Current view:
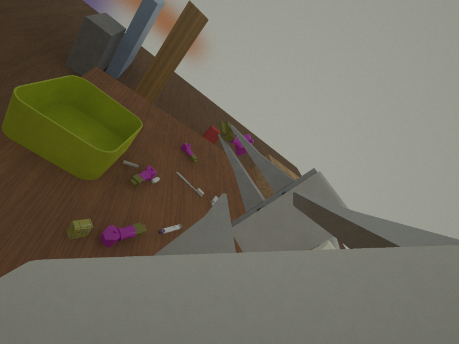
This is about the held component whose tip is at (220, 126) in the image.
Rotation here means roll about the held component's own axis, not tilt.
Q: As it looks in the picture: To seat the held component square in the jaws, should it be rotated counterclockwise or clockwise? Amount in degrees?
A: 20° counterclockwise
